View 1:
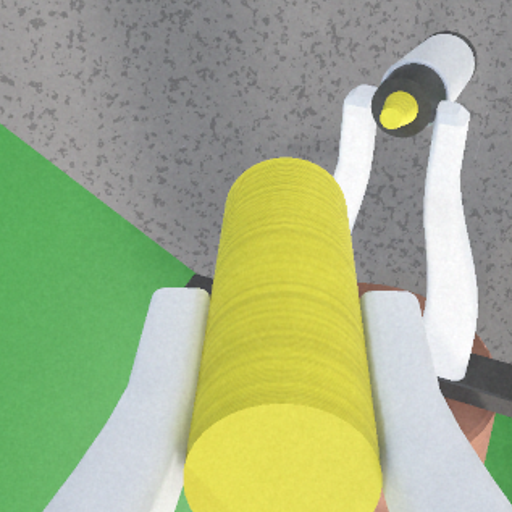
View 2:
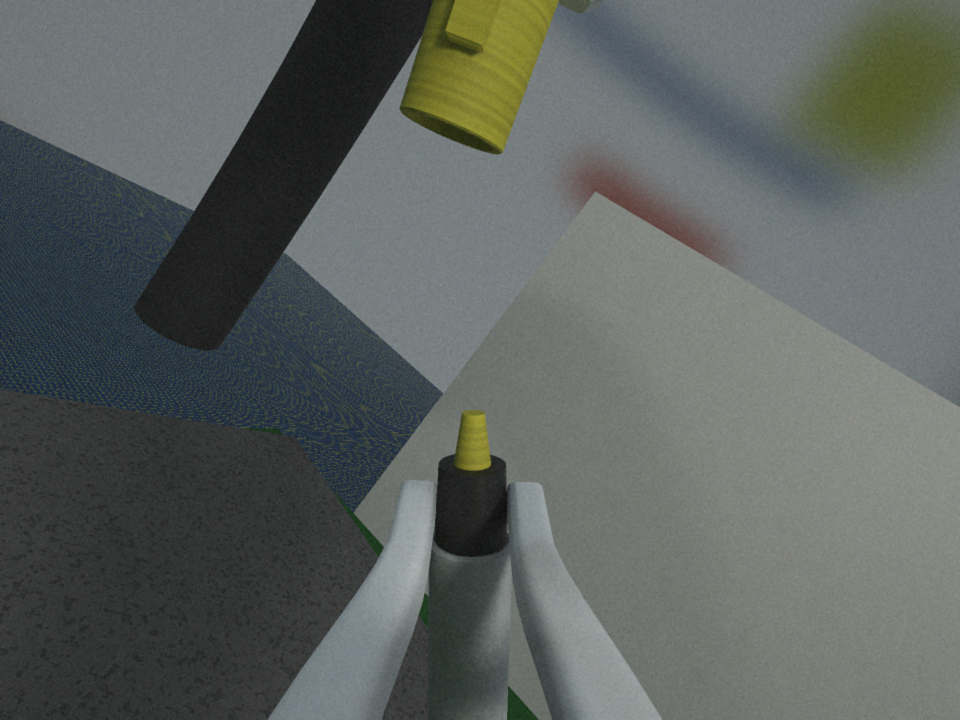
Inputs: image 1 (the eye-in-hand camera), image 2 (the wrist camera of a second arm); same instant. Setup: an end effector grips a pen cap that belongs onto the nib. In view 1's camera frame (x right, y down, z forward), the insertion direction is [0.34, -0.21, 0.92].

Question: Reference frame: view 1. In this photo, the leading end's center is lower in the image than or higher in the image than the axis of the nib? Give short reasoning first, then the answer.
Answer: Leading end at (286, 211), nib at (390, 118)
Gap along the axis ≈ 50.5 mm
Pushed straight on, it lands at (365, 134)
Its miss has a component of 17.4 px down in the image
Scale that way ≈ 4.63 px/mm
Offset = 17.4 / 4.63 = 3.8 mm
Answer: Lower

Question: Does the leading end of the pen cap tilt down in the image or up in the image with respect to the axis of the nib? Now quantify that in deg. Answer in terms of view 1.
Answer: Up, 9°

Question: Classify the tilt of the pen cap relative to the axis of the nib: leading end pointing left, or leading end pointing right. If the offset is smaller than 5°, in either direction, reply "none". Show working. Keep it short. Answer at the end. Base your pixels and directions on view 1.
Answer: Leading end at (286, 211)
50 mm back along its center line: (282, 457)
If it were straight, that would be at (118, 376)
The difference has a component of 151.6 px right
At about 9.42 px/mm, that's 151.6 / 9.42 = 16.1 mm
Its back end leans asin(16.1 / 50) = 19° that way, so its leading end points left
Answer: Left

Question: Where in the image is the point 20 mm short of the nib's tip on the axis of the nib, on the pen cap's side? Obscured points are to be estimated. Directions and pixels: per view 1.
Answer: (367, 142)

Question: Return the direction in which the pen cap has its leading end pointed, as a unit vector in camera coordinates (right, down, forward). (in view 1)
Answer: [0.01, -0.36, 0.93]

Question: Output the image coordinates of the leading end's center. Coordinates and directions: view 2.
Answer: (451, 133)

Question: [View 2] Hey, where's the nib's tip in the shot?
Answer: (473, 412)

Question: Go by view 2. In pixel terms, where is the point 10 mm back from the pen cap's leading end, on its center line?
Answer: (472, 72)

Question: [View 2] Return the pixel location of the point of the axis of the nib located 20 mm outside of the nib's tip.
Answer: (475, 310)

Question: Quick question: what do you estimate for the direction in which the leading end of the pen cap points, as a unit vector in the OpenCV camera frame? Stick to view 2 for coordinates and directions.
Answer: [-0.36, 0.90, 0.24]

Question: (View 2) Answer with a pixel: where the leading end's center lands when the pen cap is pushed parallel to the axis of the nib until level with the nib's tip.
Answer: (447, 418)
